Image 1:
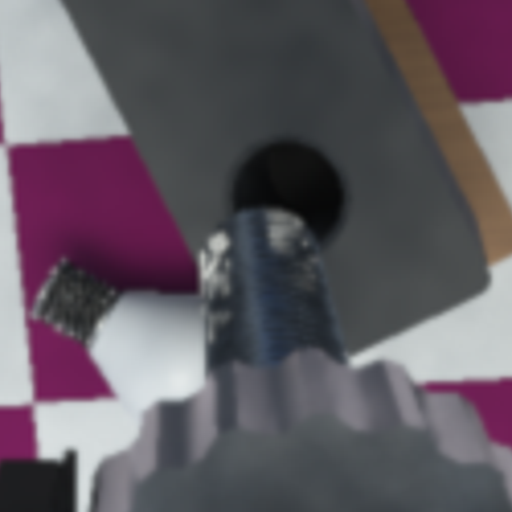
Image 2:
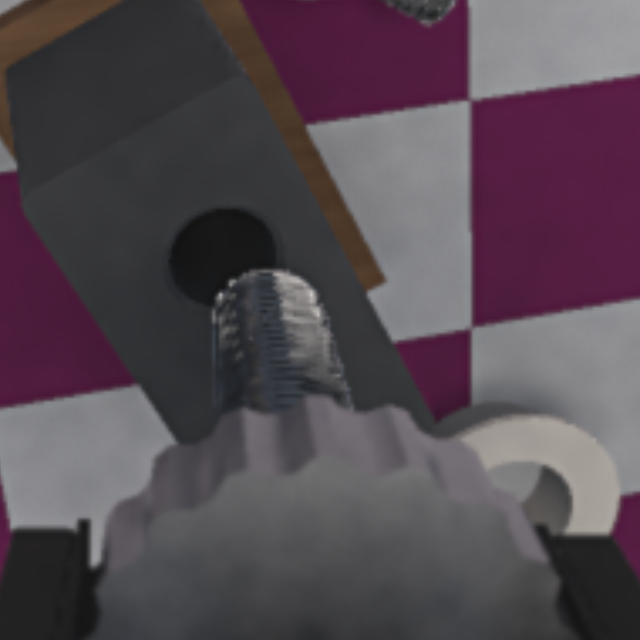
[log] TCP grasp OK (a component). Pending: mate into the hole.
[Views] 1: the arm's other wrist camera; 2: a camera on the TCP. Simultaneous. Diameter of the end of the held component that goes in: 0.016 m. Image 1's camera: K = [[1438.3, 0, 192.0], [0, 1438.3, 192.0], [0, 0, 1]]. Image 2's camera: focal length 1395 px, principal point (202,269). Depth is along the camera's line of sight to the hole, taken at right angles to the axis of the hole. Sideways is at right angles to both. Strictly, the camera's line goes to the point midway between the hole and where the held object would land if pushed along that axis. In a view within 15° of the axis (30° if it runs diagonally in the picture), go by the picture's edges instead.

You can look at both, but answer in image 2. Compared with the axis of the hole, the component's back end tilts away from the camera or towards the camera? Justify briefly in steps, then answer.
Tip at (268,322)
50 mm back along its center line: (293,479)
If it were straight, that would be at (371,548)
The difference has a component of 85.3 px towards the camera
At about 7.73 px/mm, that's 85.3 / 7.73 = 11.0 mm
Its back end leans asin(11.0 / 50) = 13° that way, so its tip points away from the camera
Answer: Towards
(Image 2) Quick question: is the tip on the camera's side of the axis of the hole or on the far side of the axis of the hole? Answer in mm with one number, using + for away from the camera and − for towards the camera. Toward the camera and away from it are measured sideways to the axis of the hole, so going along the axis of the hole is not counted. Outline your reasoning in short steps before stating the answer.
Tip at (268,322), hole at (224,261)
Gap along the axis ≈ 29.8 mm
Pushed straight in, it lands at (228,231)
Its miss has a component of 26.3 px towards the camera
Scale that way ≈ 5.72 px/mm
Offset = 26.3 / 5.72 = 4.6 mm
Answer: -4.6
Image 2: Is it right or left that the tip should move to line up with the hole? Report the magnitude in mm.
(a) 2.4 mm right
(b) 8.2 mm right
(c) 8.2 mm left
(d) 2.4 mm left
d
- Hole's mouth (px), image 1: (286,198)
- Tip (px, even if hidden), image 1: (260,262)
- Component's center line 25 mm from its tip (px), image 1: (271,333)
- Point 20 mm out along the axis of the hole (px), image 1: (272,214)
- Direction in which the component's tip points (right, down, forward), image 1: [0.00, -0.28, 0.96]
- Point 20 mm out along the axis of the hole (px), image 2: (250,322)
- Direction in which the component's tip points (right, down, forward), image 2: [0.00, -0.28, 0.96]
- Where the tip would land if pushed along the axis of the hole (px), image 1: (283,231)
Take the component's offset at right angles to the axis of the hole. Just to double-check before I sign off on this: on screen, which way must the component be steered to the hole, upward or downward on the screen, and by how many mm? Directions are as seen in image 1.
Upward, 5.2 mm
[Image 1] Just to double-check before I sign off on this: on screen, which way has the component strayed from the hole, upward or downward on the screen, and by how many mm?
Downward, 5.2 mm
